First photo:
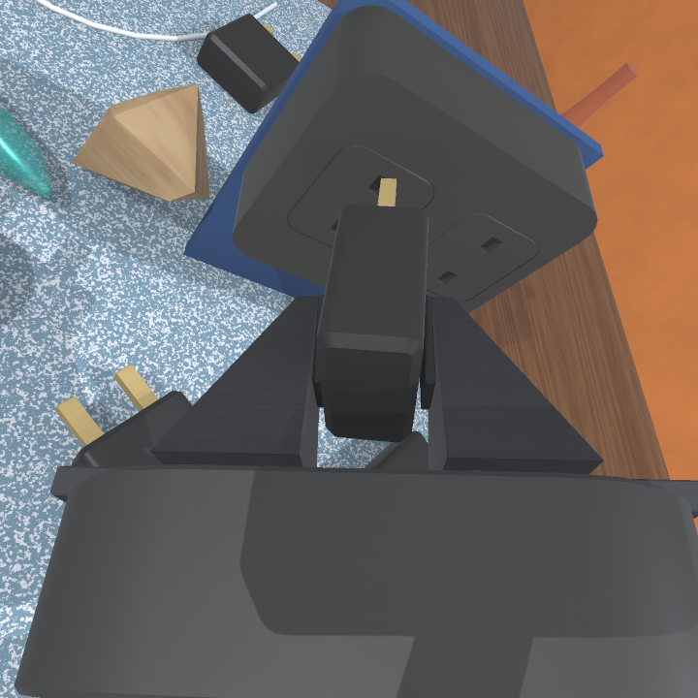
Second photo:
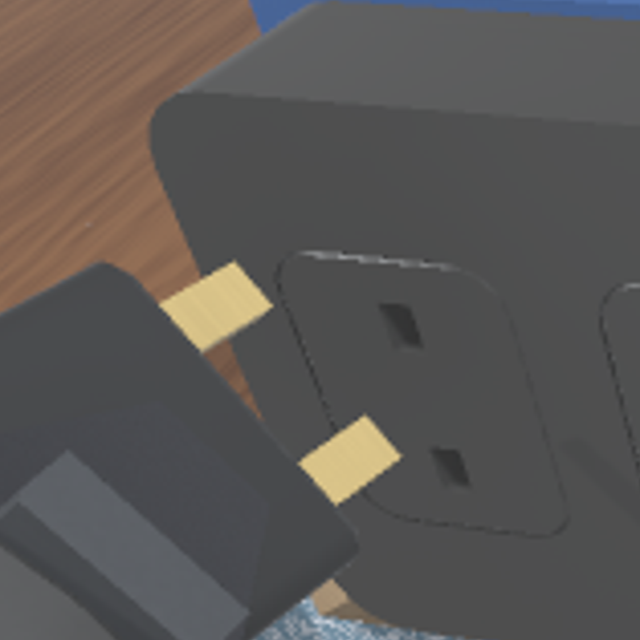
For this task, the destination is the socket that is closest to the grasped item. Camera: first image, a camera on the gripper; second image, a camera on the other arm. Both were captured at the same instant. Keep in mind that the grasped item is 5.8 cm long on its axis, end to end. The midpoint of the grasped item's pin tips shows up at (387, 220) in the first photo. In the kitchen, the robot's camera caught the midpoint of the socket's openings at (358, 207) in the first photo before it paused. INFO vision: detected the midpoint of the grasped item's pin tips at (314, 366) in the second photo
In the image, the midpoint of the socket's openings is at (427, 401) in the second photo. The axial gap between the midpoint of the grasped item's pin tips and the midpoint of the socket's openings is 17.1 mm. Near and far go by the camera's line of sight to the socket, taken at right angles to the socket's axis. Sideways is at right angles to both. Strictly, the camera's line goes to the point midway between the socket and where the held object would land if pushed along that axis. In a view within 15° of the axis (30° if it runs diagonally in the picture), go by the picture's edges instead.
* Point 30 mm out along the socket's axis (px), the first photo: (355, 285)
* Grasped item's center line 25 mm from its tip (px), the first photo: (380, 286)
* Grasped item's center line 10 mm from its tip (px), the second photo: (256, 404)
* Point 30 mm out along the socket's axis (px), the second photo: (300, 531)
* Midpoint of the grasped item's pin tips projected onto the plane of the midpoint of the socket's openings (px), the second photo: (389, 297)
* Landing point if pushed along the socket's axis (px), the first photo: (387, 176)

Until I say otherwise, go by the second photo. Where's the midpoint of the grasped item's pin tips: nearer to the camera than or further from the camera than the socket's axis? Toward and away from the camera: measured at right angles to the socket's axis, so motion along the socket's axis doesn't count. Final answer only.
Nearer

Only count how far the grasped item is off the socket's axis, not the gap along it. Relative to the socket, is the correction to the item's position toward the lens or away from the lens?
Away from the lens

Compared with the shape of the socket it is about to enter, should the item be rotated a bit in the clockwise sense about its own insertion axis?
Yes

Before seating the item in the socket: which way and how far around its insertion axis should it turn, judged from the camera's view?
clockwise 35.0°

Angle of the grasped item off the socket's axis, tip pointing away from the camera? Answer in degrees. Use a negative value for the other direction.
-3.8

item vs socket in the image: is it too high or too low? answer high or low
high

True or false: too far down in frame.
False

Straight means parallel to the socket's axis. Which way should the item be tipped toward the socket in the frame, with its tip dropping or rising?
rising

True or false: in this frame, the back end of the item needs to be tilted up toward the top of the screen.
False

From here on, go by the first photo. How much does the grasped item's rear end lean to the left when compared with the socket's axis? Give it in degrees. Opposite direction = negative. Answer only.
4.3
